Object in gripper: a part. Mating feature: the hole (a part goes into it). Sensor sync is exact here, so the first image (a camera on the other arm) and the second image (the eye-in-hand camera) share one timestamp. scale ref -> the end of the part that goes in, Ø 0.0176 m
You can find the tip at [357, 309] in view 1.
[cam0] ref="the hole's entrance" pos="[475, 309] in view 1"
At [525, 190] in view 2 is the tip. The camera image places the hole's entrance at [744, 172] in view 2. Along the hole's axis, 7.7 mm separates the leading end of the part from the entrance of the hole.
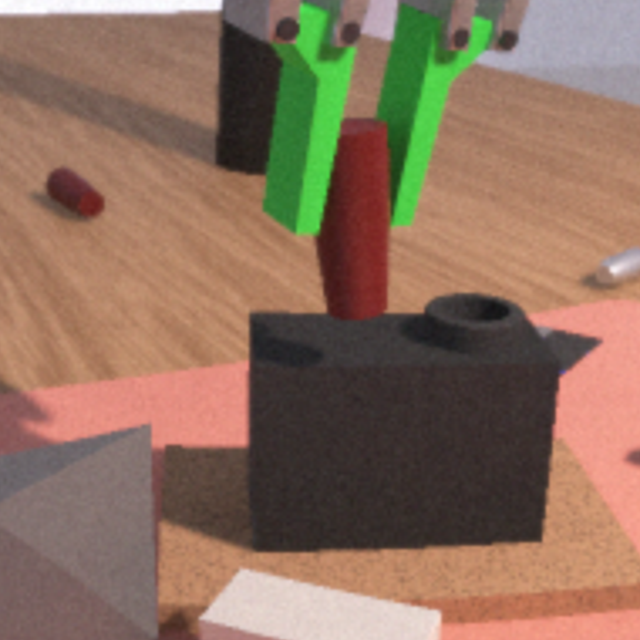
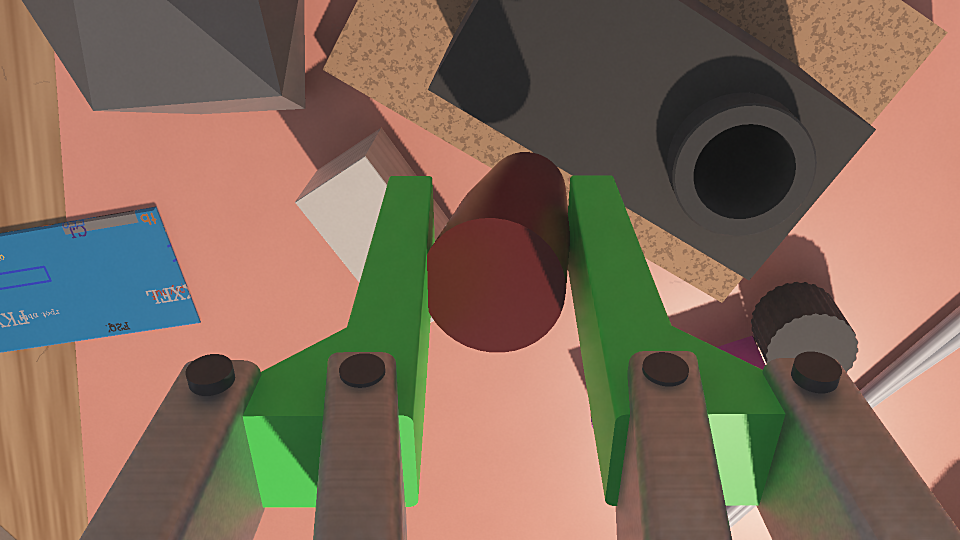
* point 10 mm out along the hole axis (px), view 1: [478, 271]
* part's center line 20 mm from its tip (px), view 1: [351, 224]
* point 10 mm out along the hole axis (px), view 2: [757, 192]
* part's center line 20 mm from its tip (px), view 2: [512, 229]
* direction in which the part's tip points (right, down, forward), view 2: [0.15, -0.38, 0.91]
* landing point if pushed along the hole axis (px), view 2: [526, 175]
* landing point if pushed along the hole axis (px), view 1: [355, 340]
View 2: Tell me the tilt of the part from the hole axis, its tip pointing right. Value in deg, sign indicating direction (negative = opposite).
3
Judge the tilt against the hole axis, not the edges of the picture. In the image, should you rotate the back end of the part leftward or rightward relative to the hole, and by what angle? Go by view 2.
Rightward, 3°
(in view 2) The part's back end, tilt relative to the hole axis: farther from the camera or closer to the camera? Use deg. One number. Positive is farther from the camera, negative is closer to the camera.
-5
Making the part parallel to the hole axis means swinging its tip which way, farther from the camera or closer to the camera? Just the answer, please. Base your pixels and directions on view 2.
closer
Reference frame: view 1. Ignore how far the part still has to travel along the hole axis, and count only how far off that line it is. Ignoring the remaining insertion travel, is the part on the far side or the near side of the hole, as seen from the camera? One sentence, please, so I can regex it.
It is on the near side.
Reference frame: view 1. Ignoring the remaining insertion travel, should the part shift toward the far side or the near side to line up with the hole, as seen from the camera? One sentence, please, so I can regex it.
It should shift toward the far side.
